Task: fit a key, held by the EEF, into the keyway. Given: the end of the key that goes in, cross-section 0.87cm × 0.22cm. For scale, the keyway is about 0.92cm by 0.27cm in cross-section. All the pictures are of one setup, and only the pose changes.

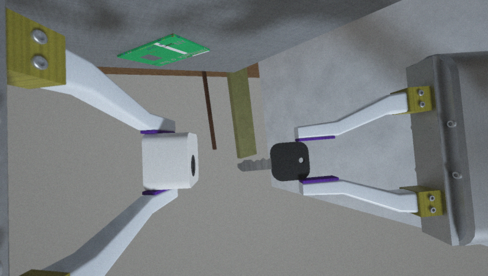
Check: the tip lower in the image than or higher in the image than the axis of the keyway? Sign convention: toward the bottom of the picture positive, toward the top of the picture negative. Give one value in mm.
2

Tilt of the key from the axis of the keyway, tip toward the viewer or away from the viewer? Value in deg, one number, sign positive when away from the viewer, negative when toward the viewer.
1

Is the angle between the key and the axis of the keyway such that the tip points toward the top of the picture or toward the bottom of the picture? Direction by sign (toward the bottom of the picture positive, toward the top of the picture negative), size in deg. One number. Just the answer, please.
2

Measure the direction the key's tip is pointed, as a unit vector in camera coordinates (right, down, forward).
[-1.00, 0.08, -0.05]

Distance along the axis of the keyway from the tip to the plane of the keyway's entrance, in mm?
30 mm

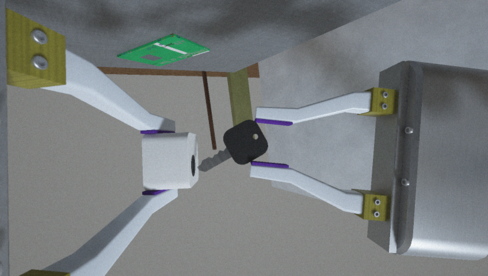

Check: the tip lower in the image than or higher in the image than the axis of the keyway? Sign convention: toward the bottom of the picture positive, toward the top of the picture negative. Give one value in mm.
2

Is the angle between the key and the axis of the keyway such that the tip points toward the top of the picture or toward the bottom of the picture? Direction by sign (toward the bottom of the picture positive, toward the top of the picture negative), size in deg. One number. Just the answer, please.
27

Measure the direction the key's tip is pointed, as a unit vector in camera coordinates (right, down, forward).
[-0.87, 0.48, -0.09]

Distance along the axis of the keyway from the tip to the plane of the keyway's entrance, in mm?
3 mm

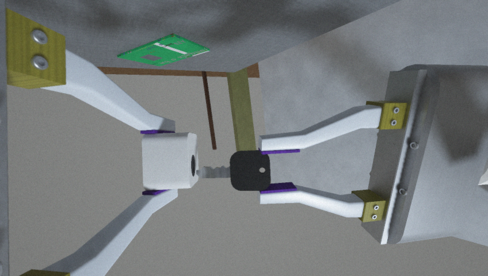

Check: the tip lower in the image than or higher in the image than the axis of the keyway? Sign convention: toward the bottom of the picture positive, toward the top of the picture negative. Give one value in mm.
4

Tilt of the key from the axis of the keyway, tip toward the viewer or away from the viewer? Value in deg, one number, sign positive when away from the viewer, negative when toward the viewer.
9

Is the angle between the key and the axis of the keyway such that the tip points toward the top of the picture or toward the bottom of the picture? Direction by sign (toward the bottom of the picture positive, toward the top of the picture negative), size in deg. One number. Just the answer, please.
-1

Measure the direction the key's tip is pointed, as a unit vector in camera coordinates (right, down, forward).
[-0.99, 0.04, 0.10]

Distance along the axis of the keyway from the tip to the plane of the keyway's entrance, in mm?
2 mm
